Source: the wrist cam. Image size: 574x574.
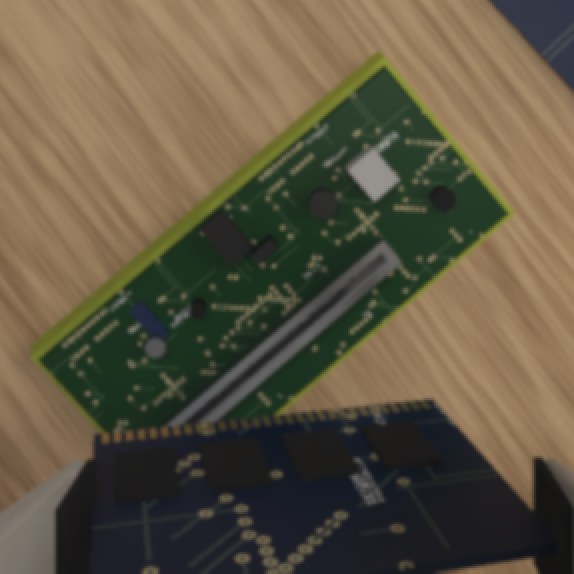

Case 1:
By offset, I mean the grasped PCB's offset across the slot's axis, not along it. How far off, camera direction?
1 mm too far from the camera.
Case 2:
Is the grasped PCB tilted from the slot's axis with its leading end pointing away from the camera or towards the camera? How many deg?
towards, 1.2°
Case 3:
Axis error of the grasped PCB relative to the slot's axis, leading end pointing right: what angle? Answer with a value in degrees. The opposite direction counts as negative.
-10.5
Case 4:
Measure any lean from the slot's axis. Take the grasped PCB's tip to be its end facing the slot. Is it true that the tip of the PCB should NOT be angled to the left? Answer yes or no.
yes
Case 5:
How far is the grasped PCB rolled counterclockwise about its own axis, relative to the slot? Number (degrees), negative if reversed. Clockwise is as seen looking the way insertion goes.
-40.4
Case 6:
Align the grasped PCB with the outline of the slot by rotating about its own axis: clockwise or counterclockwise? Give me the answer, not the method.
counterclockwise
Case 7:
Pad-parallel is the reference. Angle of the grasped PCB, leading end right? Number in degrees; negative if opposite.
-13.7
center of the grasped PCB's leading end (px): (271, 419)
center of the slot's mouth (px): (275, 351)
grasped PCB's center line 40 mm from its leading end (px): (325, 544)
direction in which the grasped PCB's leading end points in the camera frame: [-0.25, -0.07, 0.97]
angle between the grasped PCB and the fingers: 14.5°
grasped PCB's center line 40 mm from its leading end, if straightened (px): (272, 544)
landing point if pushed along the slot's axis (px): (270, 355)
